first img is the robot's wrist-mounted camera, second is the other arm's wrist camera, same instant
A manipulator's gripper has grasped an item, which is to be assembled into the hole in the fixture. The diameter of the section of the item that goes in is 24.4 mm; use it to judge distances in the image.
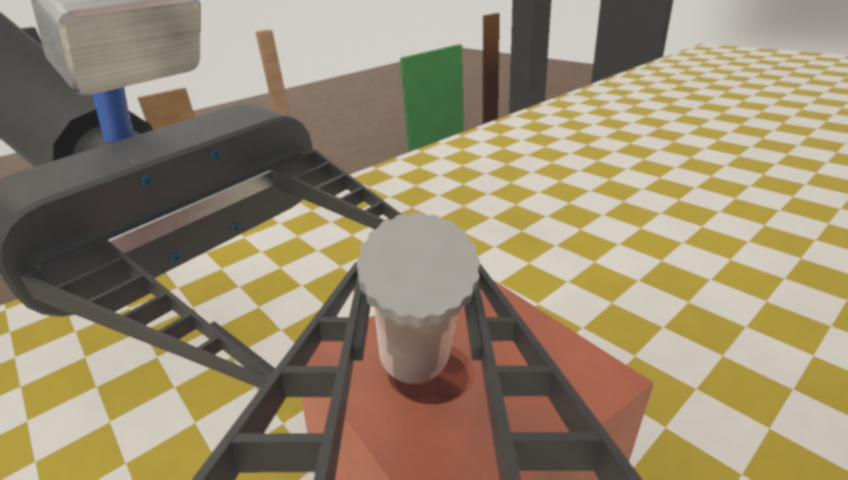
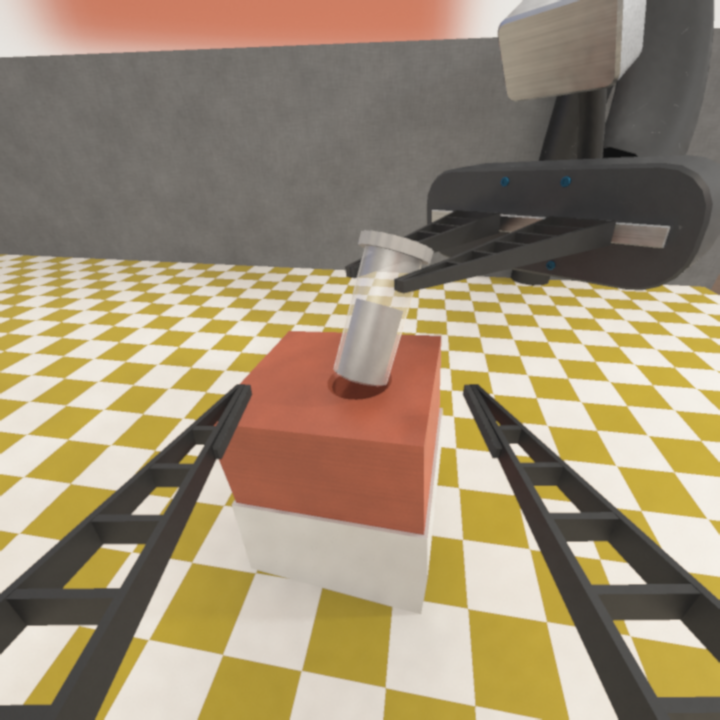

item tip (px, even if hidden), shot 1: [414, 349]
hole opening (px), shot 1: [431, 371]
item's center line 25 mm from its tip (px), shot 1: [415, 319]
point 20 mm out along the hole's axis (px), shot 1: [432, 325]
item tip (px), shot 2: [359, 377]
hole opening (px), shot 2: [359, 380]
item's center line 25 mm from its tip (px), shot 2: [375, 322]
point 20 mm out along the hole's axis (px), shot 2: [355, 342]
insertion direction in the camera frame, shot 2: [0.09, 0.85, 0.52]
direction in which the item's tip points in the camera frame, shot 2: [-0.26, 0.94, 0.20]
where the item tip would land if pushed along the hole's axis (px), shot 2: [361, 388]
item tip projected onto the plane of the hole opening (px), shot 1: [414, 363]

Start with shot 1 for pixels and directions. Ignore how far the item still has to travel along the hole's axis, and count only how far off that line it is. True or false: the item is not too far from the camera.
False

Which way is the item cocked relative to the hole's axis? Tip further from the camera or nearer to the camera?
further

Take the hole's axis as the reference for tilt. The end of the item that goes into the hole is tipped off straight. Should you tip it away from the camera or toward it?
toward

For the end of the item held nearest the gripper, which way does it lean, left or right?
right

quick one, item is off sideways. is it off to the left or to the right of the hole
to the left

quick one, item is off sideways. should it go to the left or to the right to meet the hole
to the right

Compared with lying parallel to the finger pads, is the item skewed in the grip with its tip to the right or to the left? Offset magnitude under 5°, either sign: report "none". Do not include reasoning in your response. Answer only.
none

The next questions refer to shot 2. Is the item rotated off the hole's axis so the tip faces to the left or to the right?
left

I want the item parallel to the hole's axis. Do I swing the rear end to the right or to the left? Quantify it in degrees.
21° left
